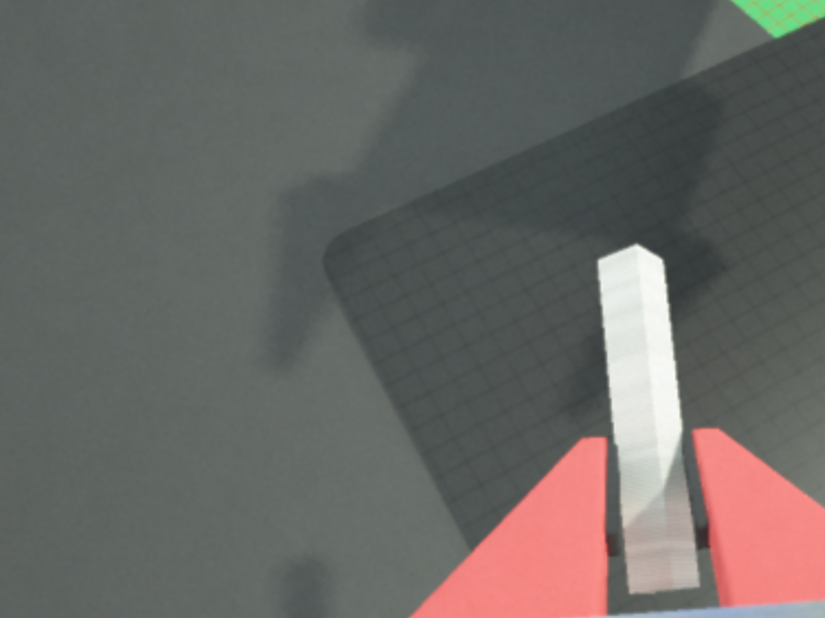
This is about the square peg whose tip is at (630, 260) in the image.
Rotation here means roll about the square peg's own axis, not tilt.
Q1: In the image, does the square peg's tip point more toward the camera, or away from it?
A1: away

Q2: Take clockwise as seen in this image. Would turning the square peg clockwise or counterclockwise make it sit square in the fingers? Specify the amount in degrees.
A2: clockwise, 32 degrees
